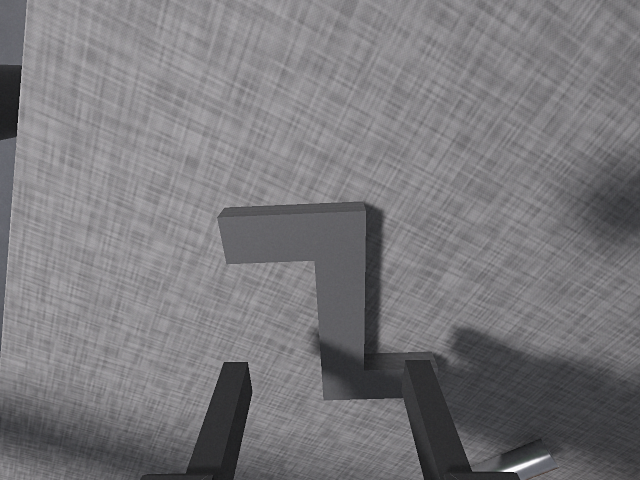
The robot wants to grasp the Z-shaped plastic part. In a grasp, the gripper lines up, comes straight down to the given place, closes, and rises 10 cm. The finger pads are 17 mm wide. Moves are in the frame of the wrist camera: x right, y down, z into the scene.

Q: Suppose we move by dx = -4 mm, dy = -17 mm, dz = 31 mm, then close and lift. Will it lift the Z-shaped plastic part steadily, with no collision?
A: Yes

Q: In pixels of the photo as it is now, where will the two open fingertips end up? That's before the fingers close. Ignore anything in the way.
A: (254, 317) and (378, 315)

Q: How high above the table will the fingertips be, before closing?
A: 6 mm

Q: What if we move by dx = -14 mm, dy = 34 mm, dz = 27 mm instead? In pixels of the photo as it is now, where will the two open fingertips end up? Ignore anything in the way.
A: (232, 425) and (358, 424)

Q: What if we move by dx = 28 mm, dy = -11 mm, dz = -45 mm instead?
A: (320, 406) and (557, 403)

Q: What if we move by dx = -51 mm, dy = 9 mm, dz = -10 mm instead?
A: (104, 414) and (269, 412)
